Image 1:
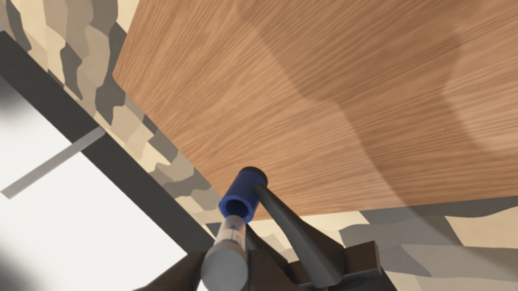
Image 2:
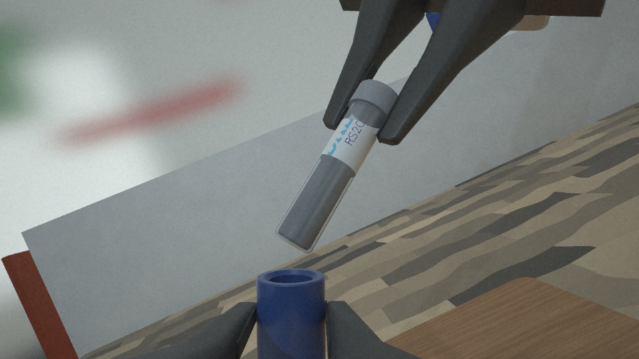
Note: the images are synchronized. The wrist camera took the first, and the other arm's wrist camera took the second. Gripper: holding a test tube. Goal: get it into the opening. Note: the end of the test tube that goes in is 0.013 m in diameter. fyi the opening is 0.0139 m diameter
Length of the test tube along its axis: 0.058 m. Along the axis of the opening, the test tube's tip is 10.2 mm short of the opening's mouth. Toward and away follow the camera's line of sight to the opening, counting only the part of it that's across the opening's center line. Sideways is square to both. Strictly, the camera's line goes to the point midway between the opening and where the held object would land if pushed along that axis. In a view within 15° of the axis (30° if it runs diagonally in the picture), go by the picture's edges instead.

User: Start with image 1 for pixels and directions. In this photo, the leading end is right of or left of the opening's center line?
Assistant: Right

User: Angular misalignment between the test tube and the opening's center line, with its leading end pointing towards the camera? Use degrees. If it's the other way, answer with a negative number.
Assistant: -34

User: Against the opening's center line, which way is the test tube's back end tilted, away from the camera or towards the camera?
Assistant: Towards

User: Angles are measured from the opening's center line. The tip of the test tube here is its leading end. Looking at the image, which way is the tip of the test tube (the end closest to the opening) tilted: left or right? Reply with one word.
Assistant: left

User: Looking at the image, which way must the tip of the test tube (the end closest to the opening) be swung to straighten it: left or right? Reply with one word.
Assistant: right

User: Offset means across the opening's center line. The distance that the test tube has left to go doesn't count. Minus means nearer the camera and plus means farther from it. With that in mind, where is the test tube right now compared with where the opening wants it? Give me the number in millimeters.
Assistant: +1 mm

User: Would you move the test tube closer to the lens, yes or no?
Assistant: Yes

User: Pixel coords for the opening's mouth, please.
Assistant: (236, 210)

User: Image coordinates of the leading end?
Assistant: (233, 226)

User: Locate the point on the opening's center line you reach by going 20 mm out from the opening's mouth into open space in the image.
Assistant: (222, 235)

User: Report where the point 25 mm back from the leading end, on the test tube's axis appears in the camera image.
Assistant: (230, 241)

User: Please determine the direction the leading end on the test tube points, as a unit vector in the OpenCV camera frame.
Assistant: [-0.04, 0.03, 1.00]

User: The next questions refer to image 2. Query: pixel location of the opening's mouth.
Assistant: (290, 275)

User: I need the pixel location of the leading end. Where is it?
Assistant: (291, 244)

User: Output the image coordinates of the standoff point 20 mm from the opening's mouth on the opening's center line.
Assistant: (290, 210)

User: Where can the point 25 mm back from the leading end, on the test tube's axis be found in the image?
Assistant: (332, 175)

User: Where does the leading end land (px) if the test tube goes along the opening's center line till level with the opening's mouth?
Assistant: (291, 278)

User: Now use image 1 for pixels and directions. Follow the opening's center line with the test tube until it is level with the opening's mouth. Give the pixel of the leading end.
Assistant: (239, 214)

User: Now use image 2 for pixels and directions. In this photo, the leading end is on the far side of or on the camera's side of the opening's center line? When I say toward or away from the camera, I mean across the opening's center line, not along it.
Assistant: Camera's side

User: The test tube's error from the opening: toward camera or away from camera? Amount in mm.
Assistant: Toward camera, 3 mm.
